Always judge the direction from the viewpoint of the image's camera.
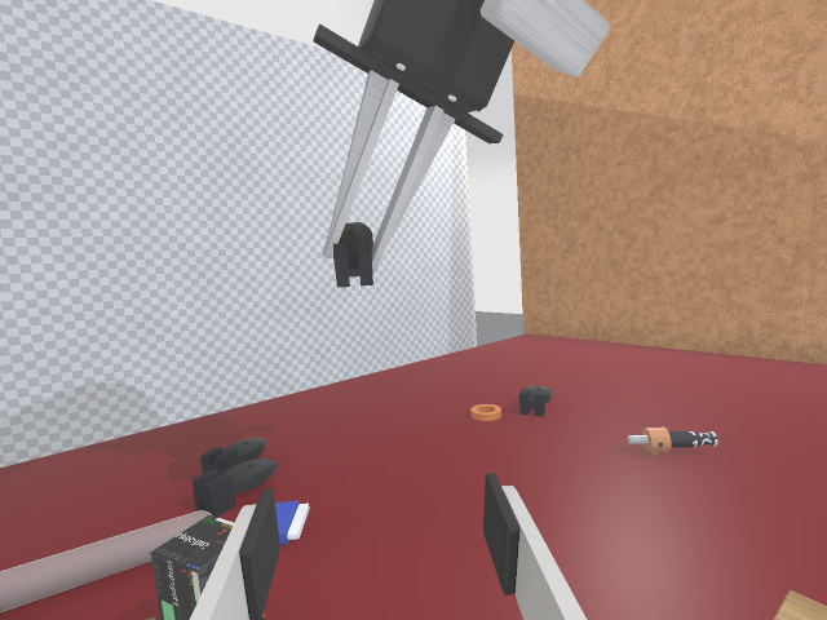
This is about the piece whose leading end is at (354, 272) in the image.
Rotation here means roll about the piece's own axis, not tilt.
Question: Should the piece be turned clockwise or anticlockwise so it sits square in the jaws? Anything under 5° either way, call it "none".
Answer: clockwise
